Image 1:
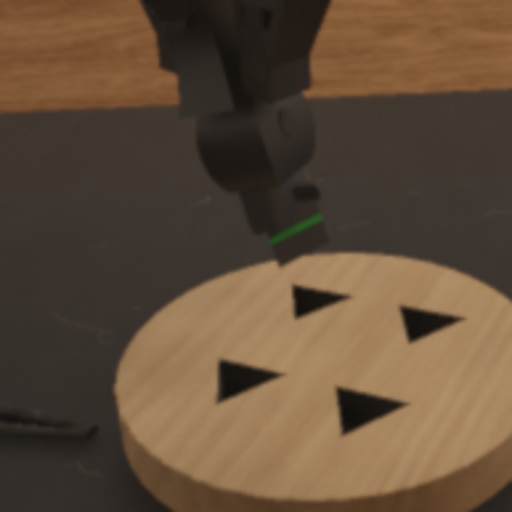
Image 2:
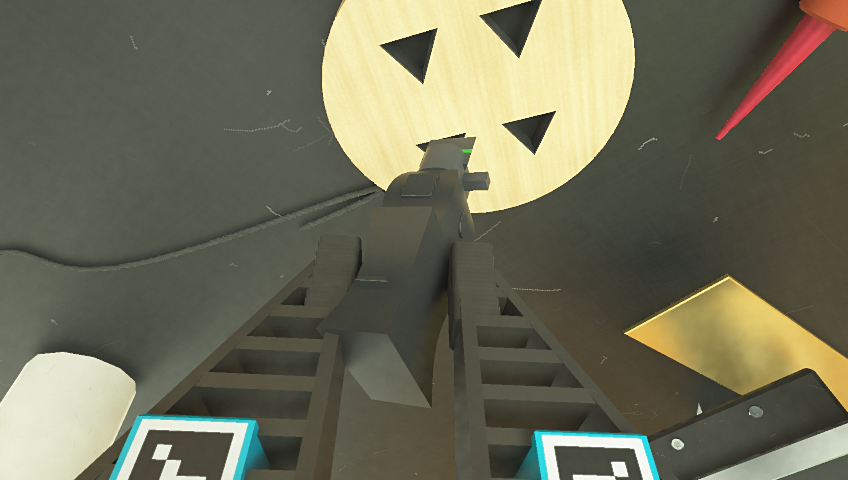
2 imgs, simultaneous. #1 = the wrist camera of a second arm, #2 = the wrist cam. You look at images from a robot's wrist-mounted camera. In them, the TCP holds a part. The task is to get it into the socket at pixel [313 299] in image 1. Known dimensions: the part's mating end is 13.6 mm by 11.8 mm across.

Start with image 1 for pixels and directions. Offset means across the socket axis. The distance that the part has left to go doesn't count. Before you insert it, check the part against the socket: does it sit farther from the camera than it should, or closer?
Closer
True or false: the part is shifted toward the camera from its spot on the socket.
True
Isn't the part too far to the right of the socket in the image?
No
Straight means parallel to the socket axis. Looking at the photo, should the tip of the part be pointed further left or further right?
It should be pointed further left.
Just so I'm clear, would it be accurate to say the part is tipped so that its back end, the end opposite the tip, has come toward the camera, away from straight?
No
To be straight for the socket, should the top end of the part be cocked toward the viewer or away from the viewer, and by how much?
Toward the viewer, 7.3°
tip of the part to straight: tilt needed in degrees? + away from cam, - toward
+7.3°
